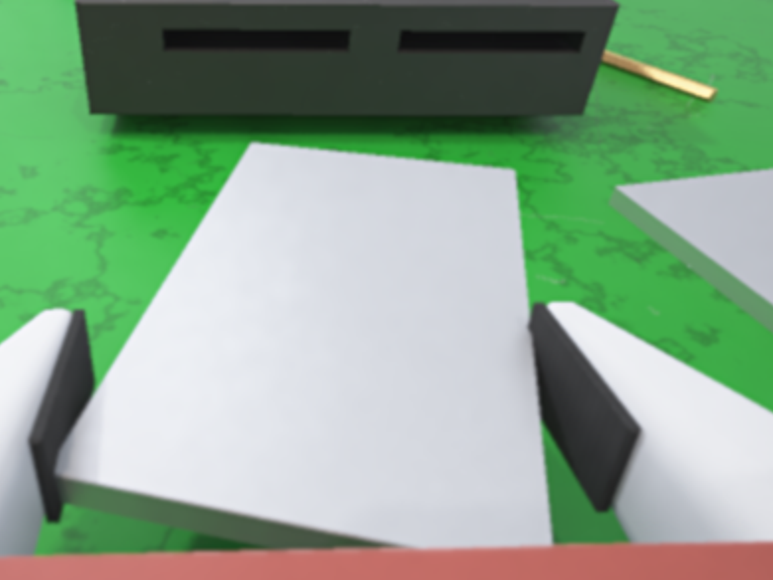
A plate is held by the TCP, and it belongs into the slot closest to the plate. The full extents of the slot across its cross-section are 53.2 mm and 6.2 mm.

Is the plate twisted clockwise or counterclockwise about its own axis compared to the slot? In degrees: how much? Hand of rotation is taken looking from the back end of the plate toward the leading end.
Counterclockwise, 1 deg
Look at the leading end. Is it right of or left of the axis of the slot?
Right
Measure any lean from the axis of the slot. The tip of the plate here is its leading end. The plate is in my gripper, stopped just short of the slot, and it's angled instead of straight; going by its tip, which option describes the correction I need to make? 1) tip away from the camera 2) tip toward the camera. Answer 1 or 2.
2
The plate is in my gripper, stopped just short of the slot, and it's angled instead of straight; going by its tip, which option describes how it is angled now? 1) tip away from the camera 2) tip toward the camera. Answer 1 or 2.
1
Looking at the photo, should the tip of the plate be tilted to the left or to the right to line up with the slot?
To the left.
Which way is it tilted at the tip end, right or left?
right
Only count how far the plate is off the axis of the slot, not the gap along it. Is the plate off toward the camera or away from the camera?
away from the camera
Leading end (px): (376, 167)
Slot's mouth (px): (256, 40)
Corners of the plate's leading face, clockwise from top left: (251, 142), (514, 169), (507, 193), (251, 165)
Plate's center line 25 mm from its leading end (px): (361, 225)
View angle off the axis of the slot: 17 deg
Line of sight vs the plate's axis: 24 deg
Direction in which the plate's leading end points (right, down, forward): [0.25, -0.62, 0.74]
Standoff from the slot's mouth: 78 mm
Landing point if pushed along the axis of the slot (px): (332, 45)
